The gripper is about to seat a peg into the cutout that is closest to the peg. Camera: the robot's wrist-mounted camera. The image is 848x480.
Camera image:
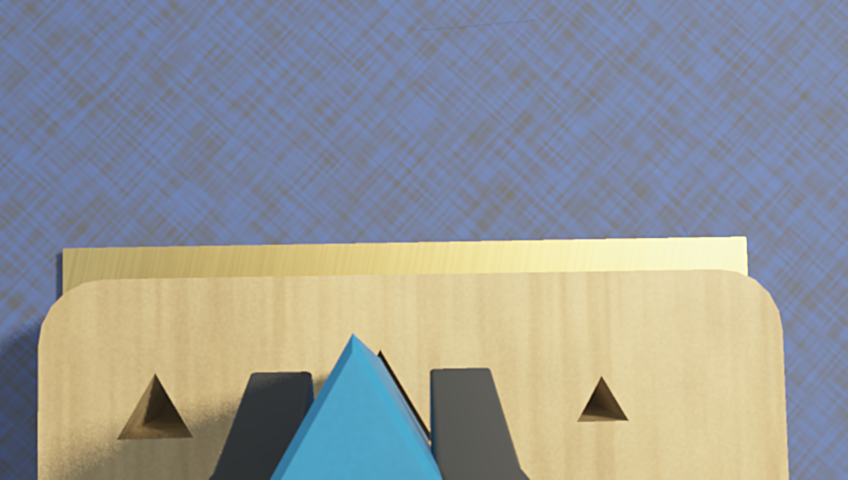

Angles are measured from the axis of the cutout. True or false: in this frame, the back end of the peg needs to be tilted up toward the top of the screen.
False

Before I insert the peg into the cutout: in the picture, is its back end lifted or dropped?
Lifted

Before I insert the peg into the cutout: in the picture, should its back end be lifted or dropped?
Dropped

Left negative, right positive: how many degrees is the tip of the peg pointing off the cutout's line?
2°

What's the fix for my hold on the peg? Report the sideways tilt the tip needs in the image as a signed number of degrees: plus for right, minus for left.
-2°

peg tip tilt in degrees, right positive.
2
